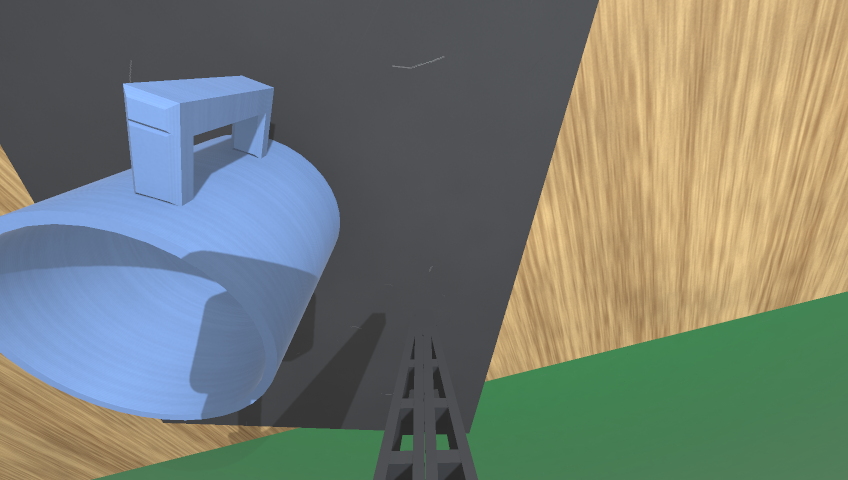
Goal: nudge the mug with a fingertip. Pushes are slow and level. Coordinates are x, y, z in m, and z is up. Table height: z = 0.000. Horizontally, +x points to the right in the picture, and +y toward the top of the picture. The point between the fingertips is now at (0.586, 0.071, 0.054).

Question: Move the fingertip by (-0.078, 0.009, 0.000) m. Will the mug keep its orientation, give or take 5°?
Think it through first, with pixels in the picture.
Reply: The push goes from (422, 317) to (238, 302).
In the picture, it goes mostly left.
The center of mass is at (226, 238). Projected to the push's height, it's at (203, 259).
The push's line passes below the center of mass.
Pushing left, below the center of mass, turns it clockwise.
Answer: No

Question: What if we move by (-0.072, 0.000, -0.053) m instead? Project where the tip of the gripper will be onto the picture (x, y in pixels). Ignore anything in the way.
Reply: (300, 254)

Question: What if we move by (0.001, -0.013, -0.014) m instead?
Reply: (423, 314)

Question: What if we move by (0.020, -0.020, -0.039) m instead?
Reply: (456, 293)

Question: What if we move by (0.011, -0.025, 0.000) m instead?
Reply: (445, 355)

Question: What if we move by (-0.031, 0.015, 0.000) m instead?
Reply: (348, 291)

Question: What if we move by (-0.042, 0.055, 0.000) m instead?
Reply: (304, 203)

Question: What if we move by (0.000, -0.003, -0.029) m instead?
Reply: (422, 282)

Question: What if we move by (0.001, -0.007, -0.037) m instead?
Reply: (423, 279)
